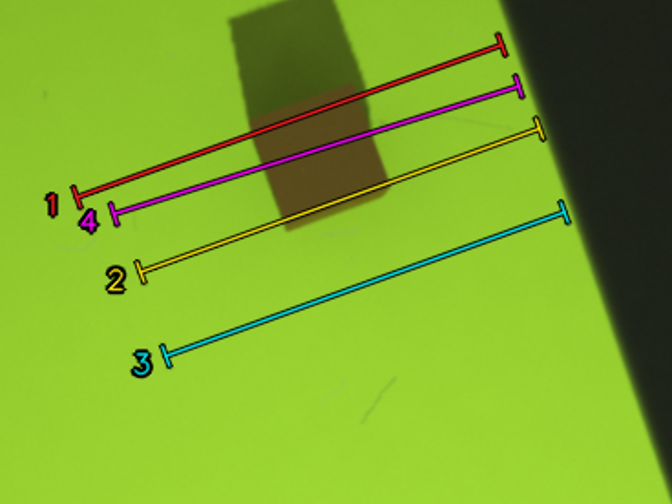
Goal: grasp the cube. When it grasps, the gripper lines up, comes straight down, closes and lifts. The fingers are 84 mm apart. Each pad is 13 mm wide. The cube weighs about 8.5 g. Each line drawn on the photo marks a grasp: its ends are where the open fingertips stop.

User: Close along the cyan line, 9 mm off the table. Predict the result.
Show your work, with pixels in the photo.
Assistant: Open fingertips: [165, 356] and [564, 212]
Way in: clear.
Between the pads: nothing. They close 9 mm to the side of it.
Answer: The fingers miss it, and close on air.
